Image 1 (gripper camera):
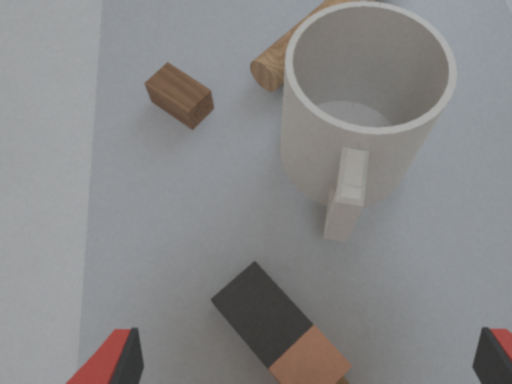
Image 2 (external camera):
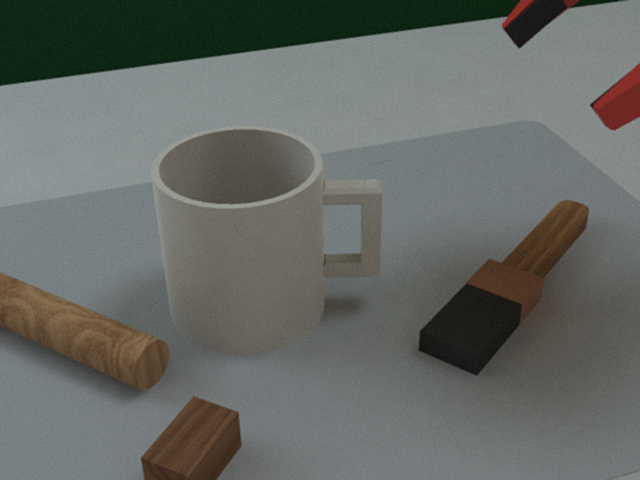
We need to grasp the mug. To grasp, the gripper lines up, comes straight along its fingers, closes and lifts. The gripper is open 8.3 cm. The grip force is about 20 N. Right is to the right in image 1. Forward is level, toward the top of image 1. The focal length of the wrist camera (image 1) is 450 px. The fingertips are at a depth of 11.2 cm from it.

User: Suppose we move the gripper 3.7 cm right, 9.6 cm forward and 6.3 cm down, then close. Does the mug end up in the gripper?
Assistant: Yes.

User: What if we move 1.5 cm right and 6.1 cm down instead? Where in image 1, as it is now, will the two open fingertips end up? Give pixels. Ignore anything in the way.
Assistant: [222, 365] and [447, 365]

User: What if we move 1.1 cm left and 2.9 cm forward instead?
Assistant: [112, 239] and [412, 237]

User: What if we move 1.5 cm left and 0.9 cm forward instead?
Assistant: [87, 311] and [408, 311]
